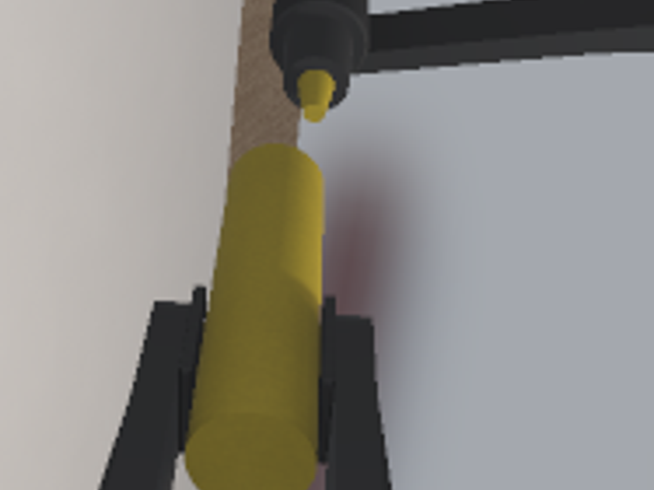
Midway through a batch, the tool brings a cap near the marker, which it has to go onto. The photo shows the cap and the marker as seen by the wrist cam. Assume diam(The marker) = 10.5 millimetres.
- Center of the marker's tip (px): [313, 113]
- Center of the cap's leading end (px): [276, 184]
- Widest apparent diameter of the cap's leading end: 95 px
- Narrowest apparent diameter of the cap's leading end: 83 px
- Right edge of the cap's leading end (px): [323, 188]
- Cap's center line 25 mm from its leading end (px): [266, 287]
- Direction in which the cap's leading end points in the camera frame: [0.01, -0.47, 0.88]
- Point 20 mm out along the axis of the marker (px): [307, 204]
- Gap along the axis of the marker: 8.3 mm
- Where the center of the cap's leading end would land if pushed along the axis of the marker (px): [280, 148]
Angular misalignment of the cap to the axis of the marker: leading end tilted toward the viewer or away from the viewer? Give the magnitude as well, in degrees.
9 deg away
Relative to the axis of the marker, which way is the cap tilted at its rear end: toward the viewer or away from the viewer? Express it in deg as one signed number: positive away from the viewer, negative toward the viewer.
-9
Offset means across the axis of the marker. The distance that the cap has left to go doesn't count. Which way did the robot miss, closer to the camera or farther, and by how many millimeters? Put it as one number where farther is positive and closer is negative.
+6.6 mm
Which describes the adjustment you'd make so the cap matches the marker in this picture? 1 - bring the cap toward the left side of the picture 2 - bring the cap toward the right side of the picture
2
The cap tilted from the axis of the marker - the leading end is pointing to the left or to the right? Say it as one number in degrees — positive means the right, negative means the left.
0
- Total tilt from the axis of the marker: 9 deg
